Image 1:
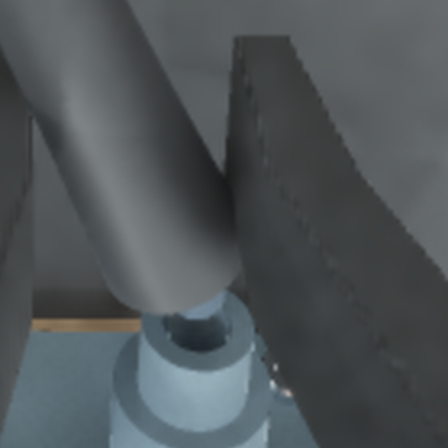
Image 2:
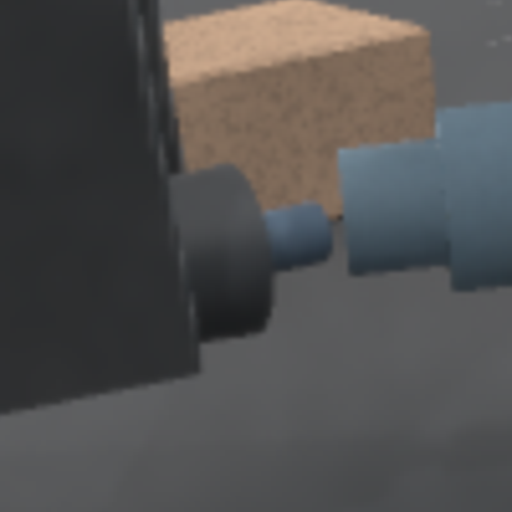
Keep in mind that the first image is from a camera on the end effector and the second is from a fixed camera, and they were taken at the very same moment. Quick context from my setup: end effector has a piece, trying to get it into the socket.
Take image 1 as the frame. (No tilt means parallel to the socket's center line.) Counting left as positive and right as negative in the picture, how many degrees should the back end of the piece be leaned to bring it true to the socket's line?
-21.6°
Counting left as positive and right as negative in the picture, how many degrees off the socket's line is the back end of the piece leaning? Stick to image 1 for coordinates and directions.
21.6°
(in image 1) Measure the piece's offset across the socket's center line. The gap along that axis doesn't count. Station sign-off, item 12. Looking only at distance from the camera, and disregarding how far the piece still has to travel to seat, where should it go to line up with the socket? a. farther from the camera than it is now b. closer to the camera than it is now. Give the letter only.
b
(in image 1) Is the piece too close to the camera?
No.
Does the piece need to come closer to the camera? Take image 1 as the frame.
Yes.
